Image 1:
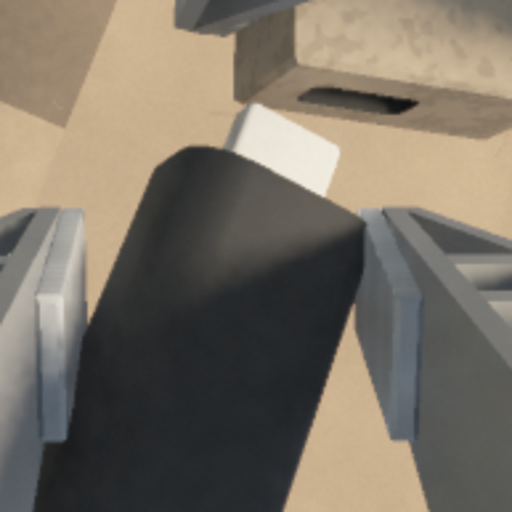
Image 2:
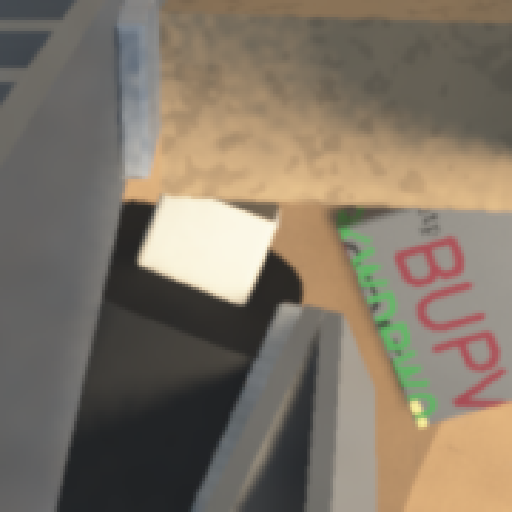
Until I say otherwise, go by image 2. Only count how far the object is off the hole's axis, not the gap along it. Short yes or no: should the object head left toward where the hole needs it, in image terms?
No

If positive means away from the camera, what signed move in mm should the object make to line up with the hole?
-2 mm

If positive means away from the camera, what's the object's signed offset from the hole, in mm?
+2 mm

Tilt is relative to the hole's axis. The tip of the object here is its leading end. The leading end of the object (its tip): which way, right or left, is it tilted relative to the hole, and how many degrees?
Right, 20.0°

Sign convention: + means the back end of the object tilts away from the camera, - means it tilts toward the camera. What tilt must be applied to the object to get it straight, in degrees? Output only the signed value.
-3.6

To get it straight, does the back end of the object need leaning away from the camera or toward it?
Toward the camera
